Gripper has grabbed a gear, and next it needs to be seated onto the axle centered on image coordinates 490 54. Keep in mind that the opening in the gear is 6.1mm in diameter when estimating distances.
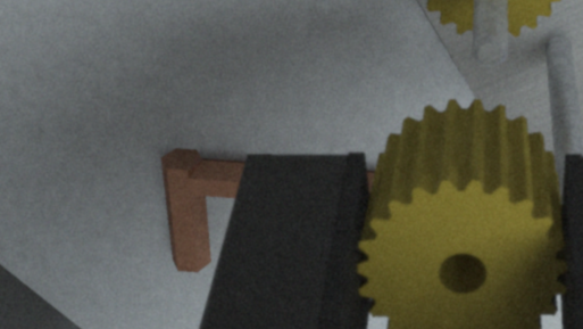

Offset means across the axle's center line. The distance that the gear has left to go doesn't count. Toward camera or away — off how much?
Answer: 13 mm away from the camera.
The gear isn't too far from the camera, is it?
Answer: Yes, it is.
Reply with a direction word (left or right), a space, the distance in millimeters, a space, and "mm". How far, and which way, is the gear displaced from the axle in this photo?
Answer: left 3 mm
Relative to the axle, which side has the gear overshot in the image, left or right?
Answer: Left
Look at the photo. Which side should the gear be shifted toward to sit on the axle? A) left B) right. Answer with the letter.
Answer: B
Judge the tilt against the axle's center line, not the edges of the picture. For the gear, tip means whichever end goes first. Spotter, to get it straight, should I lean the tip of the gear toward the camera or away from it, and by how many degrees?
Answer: Toward the camera, 8°
